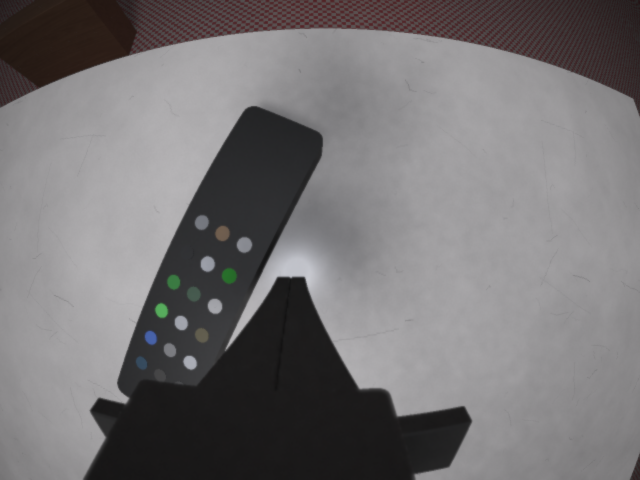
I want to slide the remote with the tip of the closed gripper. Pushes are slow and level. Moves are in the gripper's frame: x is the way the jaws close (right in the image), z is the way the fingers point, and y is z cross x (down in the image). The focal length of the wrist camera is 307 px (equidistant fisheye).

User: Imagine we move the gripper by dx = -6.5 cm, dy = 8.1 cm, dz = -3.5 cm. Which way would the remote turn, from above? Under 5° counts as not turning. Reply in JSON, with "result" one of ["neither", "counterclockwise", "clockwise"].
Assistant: {"result": "neither"}

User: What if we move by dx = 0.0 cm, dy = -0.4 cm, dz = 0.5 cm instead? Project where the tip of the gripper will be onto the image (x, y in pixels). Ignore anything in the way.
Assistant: [291, 272]

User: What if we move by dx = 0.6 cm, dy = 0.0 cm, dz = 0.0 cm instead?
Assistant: [304, 283]
